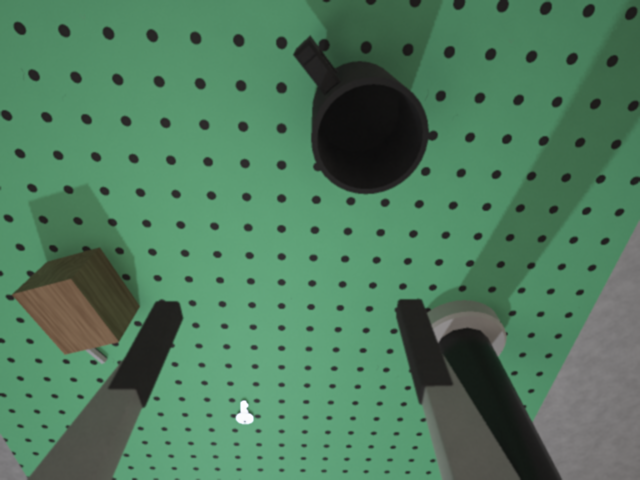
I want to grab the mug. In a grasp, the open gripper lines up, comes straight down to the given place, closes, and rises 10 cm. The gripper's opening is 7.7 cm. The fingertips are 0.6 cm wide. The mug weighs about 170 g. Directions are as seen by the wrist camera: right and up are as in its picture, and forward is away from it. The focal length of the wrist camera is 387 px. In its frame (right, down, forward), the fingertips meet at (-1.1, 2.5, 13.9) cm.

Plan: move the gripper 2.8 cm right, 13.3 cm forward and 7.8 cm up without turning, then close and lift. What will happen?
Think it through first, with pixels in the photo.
Open fingertips: (289, 164) and (398, 163)
Their height above the table: 4.0 cm
Way in: clear.
The fingers overlap it by 3.9 cm from their tips.
They meet a corner or a slope.
That's too steep for friction to hold.
Answer: It slips out as the fingers close.

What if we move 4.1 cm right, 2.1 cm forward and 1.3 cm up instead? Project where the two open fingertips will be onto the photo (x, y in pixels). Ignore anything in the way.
(298, 268) and (484, 266)

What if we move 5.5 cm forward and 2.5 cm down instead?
(221, 340) and (374, 338)

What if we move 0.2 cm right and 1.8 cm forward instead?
(201, 301) and (391, 300)

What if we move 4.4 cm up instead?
(182, 186) and (396, 184)
